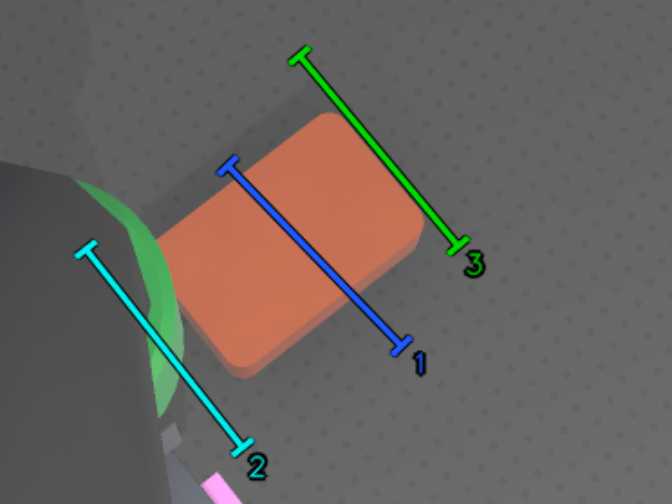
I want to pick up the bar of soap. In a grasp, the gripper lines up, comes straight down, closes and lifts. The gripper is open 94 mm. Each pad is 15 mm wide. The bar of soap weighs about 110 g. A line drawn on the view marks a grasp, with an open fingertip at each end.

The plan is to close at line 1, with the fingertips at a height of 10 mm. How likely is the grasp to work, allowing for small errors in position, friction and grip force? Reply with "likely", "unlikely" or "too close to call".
likely
